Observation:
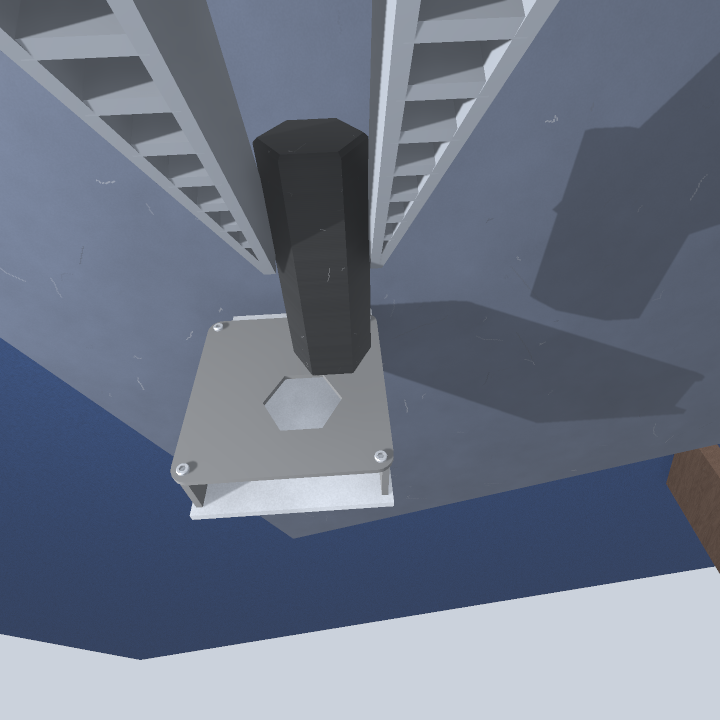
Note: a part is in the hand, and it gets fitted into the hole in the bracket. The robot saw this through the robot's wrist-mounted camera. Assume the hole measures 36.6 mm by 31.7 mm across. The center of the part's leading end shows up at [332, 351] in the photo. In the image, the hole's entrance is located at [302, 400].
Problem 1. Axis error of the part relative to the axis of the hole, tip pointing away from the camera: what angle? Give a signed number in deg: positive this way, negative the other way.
0

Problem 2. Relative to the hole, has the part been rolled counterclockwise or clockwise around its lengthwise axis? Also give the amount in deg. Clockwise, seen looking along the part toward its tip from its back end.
0°

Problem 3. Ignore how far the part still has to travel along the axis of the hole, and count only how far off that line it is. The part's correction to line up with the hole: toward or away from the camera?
Toward

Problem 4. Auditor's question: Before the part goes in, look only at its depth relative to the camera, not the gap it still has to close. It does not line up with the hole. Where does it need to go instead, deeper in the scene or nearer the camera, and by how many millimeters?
Nearer the camera, 1.0 mm
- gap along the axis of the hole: 28.0 mm
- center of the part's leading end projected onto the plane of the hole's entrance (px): [337, 393]
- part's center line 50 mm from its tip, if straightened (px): [321, 246]
